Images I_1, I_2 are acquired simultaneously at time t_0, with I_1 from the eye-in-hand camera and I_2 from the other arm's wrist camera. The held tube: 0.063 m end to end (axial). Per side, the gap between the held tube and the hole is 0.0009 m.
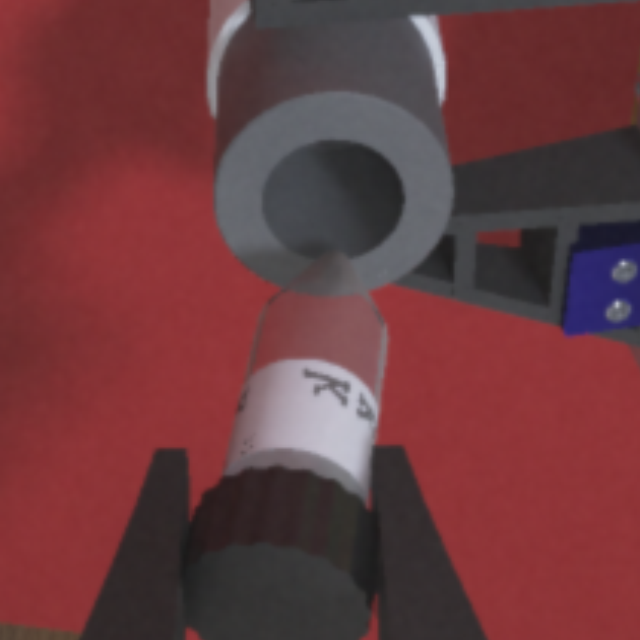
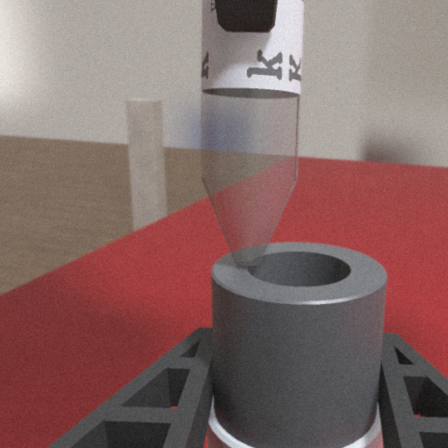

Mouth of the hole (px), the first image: [333, 202]
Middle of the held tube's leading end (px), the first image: [335, 263]
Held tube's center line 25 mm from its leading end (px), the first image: [313, 381]
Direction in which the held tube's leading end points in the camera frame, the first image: [0.12, -0.74, 0.66]
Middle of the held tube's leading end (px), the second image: [247, 263]
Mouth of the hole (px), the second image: [299, 267]
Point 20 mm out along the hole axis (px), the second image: [301, 161]
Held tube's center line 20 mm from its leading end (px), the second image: [249, 156]
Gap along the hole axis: 0.5 mm
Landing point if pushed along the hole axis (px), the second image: [247, 265]
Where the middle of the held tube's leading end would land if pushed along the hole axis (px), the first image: [334, 261]
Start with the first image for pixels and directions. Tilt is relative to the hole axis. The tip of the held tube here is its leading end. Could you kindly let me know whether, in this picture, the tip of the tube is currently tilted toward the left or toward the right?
The tip is tilted toward the right.
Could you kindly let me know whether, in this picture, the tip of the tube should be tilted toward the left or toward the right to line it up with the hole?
The tip should be tilted toward the left.
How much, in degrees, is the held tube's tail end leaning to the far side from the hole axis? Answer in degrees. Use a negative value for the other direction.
-1
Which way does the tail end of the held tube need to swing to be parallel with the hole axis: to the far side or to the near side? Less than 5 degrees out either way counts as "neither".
neither
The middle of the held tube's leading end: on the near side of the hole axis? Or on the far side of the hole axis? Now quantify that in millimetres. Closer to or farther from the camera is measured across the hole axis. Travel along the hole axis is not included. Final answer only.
9.8 mm to the far side
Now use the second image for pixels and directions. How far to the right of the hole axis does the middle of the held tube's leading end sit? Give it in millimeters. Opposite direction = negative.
-9.8
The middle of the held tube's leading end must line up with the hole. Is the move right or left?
Right
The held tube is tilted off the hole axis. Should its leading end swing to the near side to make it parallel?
No
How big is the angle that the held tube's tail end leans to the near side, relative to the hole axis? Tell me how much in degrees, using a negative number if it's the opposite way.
-8
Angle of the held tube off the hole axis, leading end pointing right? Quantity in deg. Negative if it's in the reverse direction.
-1
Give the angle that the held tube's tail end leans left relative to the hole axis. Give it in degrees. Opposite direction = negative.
-1
